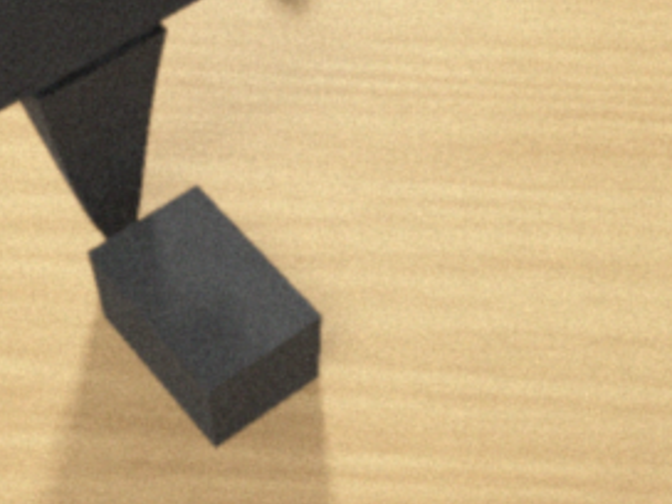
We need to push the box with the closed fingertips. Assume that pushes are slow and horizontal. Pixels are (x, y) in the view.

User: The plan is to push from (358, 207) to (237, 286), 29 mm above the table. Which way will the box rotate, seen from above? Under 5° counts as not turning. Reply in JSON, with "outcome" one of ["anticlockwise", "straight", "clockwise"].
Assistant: {"outcome": "straight"}
